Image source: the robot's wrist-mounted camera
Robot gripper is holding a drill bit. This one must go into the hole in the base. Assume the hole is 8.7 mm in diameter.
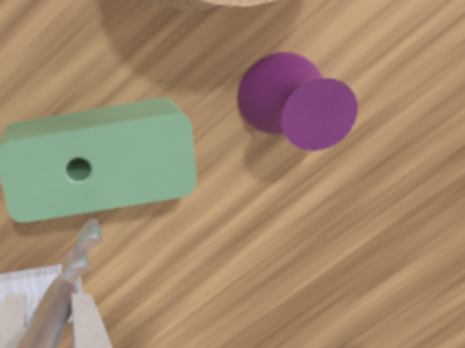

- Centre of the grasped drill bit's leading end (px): (95, 229)
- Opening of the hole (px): (78, 170)
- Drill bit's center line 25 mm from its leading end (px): (77, 264)
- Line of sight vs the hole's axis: 20°
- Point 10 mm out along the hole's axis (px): (80, 180)
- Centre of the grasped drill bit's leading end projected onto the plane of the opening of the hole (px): (89, 193)
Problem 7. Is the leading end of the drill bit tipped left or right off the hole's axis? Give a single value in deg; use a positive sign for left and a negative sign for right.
-14
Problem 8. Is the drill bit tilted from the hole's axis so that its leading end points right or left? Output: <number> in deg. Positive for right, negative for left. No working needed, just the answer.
14
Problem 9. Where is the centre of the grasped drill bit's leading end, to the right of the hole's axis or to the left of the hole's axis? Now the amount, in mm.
2 mm right
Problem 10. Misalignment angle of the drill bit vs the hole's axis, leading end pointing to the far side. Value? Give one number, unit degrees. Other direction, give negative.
7
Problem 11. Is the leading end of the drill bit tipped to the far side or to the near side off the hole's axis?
Far side
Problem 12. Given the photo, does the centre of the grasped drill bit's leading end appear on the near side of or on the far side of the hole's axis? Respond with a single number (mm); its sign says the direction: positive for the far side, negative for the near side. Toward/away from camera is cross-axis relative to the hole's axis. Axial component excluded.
9
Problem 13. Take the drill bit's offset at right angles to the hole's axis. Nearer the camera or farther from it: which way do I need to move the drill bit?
Nearer the camera.
